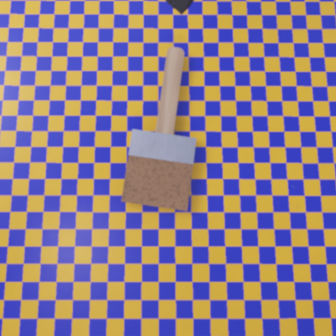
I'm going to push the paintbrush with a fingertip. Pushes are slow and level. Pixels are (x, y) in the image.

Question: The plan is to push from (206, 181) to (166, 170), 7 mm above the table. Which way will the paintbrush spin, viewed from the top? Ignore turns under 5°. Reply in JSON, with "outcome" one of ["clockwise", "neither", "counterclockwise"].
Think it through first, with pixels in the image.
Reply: In the image, it goes mostly left.
The center of mass is at (162, 143).
The push's line passes below the center of mass.
Pushing left, below the center of mass, turns it clockwise.
Answer: {"outcome": "clockwise"}
